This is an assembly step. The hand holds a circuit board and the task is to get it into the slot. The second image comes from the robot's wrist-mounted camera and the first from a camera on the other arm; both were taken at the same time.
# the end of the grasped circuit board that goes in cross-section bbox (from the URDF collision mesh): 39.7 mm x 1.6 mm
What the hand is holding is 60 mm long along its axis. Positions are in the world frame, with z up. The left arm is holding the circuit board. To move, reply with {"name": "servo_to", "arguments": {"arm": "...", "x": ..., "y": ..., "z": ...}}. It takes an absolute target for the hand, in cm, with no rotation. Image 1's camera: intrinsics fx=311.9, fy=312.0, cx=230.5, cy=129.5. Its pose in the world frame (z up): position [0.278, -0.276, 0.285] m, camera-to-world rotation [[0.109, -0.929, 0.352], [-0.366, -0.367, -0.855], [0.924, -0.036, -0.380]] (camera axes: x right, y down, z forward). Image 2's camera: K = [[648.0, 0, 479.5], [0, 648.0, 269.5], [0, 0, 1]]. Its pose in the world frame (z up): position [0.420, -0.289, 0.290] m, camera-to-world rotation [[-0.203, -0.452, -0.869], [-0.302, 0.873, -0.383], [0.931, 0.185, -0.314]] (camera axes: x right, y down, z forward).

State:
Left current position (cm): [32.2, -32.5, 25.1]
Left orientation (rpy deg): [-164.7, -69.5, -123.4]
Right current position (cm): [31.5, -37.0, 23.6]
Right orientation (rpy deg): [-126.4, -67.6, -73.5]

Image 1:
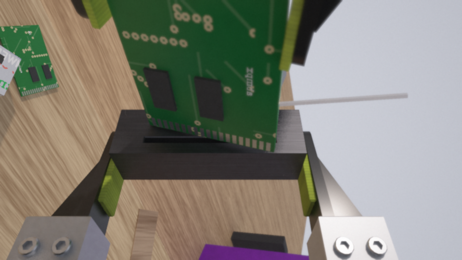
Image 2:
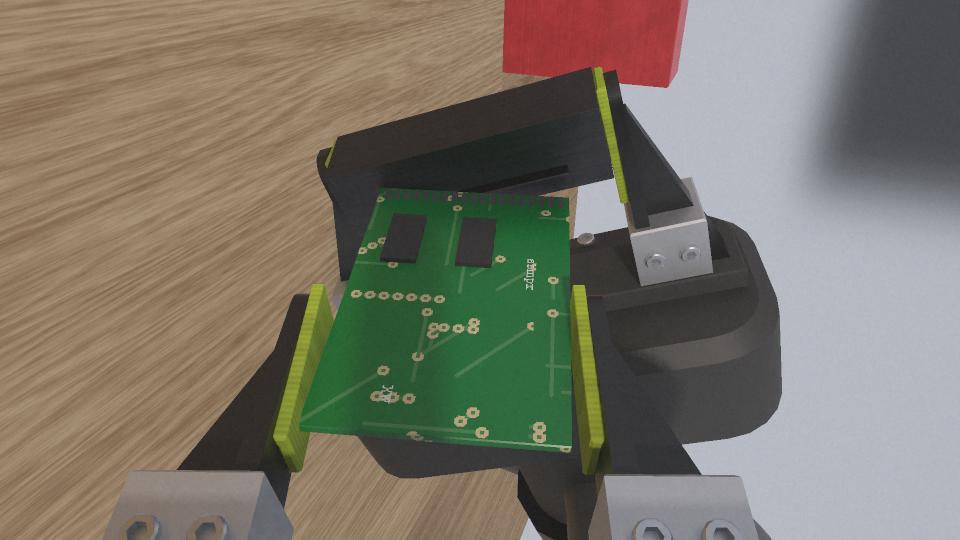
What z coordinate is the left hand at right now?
25.1 cm

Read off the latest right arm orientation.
[-126.4, -67.6, -73.5]
